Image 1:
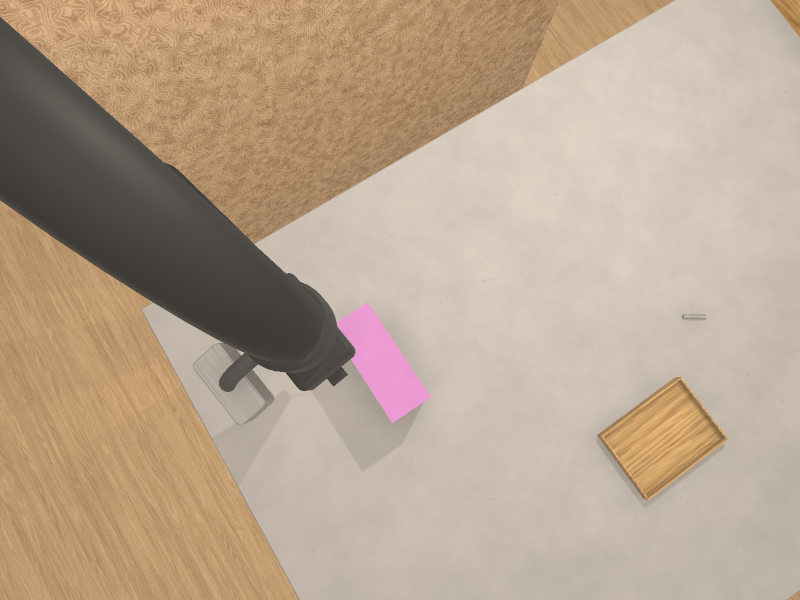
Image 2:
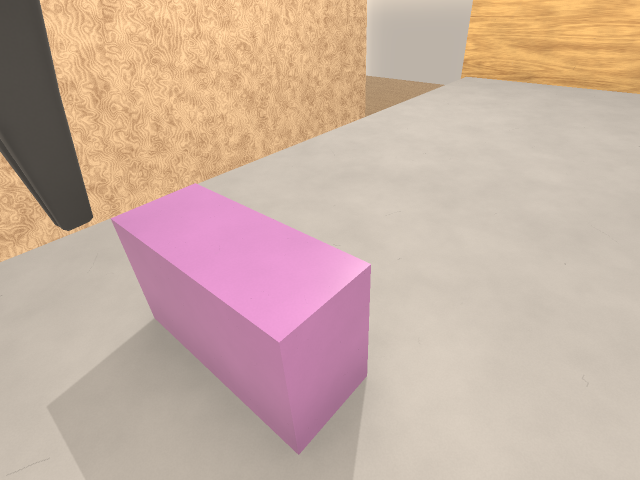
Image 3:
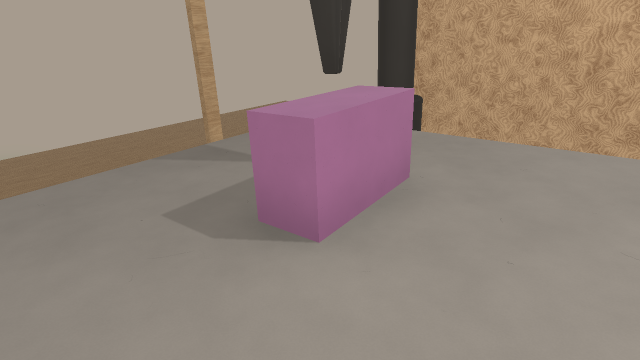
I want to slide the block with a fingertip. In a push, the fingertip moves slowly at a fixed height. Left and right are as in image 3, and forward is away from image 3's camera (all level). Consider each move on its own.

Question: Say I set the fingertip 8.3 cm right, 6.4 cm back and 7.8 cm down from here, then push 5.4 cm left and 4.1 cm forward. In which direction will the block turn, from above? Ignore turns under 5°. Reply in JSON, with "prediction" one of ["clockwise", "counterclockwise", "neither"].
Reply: {"prediction": "counterclockwise"}

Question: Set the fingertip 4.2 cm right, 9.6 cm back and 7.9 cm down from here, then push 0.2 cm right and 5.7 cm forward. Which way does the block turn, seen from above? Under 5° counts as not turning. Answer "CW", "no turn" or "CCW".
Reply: CCW

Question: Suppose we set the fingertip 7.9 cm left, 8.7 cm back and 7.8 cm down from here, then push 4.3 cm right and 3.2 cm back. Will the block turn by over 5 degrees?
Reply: Yes.

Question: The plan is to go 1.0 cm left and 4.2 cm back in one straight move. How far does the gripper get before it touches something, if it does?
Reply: All the way

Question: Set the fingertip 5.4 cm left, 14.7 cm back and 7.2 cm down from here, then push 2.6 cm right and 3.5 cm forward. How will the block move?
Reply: It slides along with almost no turn.

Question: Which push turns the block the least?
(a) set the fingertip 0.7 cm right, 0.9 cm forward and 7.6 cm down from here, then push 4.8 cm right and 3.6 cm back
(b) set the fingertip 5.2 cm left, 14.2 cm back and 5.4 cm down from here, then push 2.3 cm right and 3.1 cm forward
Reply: (b)

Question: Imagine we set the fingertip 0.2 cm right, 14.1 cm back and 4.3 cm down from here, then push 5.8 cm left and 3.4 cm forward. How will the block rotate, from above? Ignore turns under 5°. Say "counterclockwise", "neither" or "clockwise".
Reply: clockwise

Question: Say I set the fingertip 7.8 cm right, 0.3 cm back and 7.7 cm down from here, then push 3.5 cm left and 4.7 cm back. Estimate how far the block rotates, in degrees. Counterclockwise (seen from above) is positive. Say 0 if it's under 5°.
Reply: -9

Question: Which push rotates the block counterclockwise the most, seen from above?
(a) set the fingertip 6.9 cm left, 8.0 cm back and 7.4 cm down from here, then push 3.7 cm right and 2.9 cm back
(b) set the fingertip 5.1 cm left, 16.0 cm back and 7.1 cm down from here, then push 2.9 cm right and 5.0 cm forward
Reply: (a)

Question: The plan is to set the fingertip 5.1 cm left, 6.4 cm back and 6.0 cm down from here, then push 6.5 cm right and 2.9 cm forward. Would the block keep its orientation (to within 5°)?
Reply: No
